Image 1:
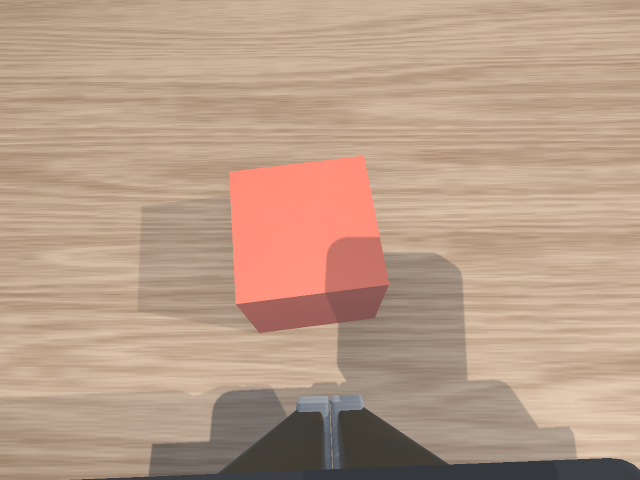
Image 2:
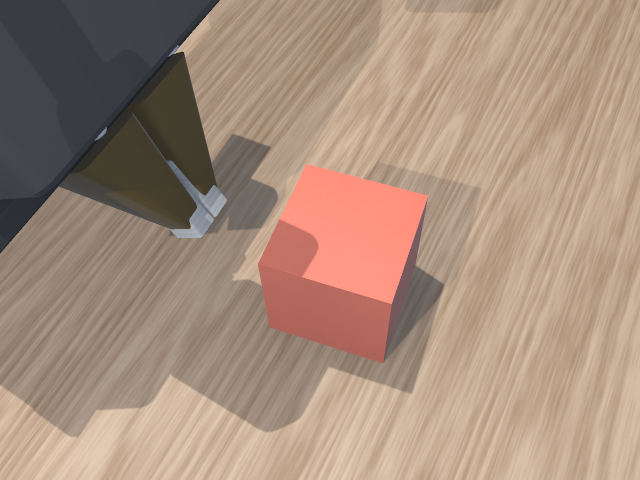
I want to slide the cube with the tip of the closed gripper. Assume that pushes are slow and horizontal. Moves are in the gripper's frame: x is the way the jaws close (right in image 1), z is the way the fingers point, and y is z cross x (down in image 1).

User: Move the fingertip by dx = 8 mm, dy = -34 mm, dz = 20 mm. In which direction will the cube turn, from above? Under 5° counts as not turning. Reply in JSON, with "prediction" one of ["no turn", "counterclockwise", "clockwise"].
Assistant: {"prediction": "counterclockwise"}

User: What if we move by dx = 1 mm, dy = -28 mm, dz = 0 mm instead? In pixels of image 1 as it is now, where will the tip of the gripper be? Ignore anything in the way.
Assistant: (330, 314)

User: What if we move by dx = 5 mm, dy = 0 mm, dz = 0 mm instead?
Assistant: (350, 416)
